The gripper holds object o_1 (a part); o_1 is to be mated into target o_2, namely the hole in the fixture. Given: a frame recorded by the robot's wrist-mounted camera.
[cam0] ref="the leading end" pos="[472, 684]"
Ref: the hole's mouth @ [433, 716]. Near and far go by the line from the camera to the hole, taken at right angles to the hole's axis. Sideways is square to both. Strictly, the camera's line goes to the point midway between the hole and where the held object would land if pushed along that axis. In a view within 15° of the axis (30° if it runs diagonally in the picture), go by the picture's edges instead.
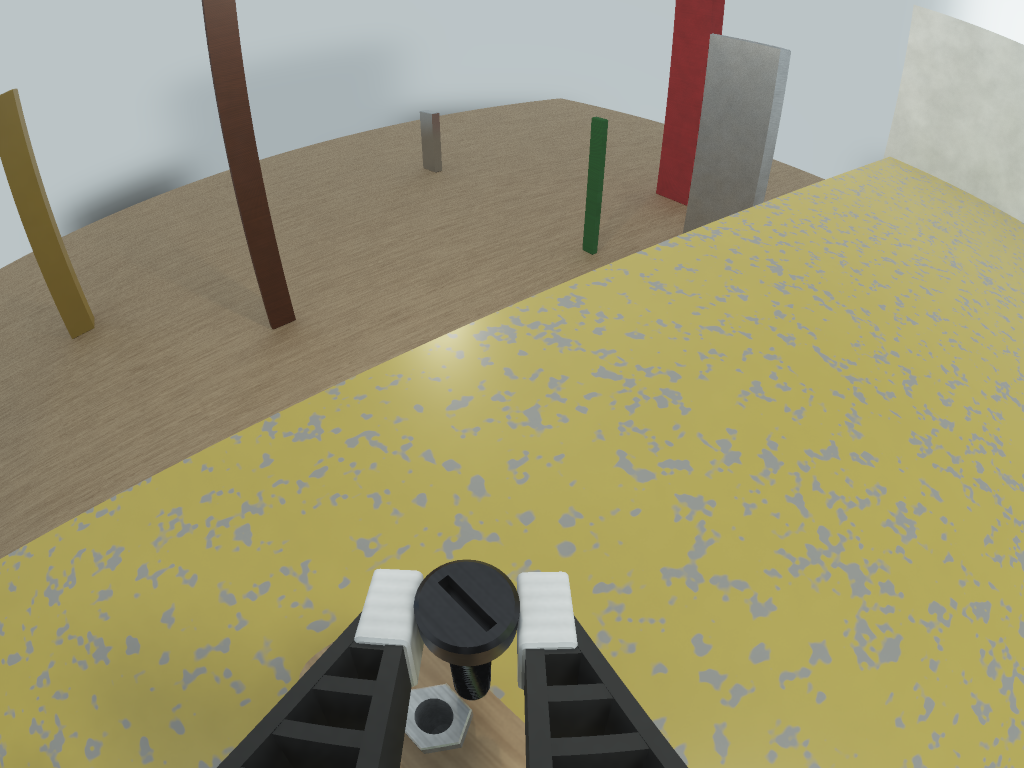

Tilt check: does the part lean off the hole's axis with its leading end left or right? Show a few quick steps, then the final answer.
Leading end at [472, 684]
30 mm back along its center line: [468, 638]
If it were straight, that would be at [461, 634]
The difference has a component of 5.0 px right
At about 5.98 px/mm, that's 5.0 / 5.98 = 0.8 mm
Its top leans asin(0.8 / 30) = 2° that way, so its leading end points left
Answer: Left
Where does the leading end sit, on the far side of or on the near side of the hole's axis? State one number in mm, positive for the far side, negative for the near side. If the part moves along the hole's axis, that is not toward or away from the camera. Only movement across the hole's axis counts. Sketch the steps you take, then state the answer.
Leading end at [472, 684], hole at [433, 716]
Gap along the axis ≈ 1.5 mm
Pushed straight in, it lands at [472, 686]
Its miss has a component of 17.5 px to the far side
Scale that way ≈ 4.29 px/mm
Offset = 17.5 / 4.29 = 4.1 mm
Answer: 4.1
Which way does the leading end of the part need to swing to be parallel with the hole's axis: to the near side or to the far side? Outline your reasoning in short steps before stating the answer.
Leading end at [472, 684]
30 mm back along its center line: [468, 638]
If it were straight, that would be at [461, 634]
The difference has a component of 6.6 px to the near side
At about 5.44 px/mm, that's 6.6 / 5.44 = 1.2 mm
Its top leans asin(1.2 / 30) = 2° that way, so its leading end points to the far side
Answer: Near side
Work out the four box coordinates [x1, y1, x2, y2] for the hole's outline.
[414, 698, 453, 734]
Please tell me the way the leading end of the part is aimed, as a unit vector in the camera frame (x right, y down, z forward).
[-0.04, 0.74, 0.67]
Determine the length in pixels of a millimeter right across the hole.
4.6
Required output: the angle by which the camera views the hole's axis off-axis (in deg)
15 degrees
